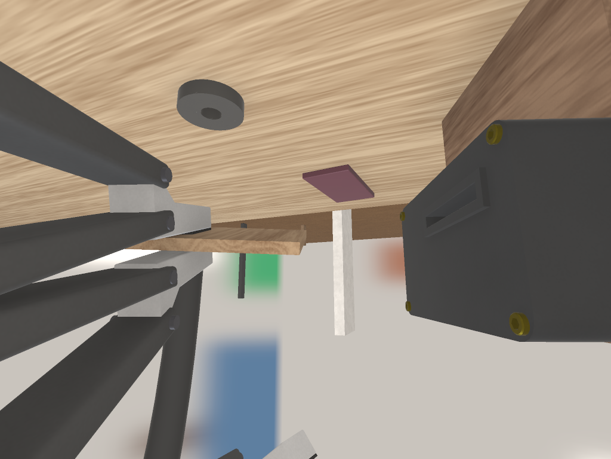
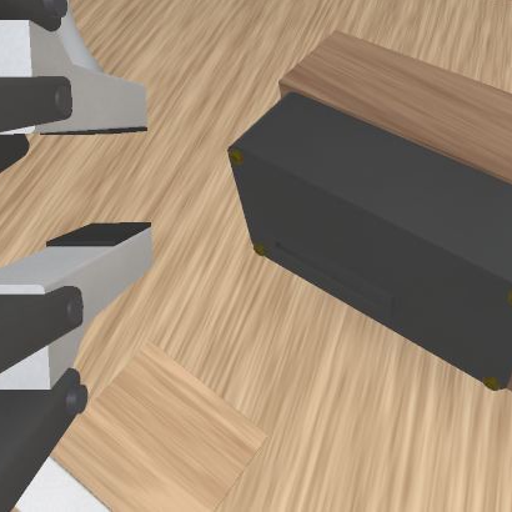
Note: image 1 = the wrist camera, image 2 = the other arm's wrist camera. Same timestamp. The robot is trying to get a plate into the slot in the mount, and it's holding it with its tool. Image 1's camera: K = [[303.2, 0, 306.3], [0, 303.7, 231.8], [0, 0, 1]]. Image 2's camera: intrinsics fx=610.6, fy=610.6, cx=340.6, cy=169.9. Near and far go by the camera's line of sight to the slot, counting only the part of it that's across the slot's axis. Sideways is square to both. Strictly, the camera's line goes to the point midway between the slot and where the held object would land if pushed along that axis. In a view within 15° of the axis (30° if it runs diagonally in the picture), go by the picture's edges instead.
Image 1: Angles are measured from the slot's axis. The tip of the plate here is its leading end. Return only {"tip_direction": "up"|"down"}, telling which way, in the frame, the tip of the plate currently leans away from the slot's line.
{"tip_direction": "down"}
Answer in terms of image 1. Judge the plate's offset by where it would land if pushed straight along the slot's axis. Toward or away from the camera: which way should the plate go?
Away from the camera
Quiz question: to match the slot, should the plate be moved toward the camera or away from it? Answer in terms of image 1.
Away from it
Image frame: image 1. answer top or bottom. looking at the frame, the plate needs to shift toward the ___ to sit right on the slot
top
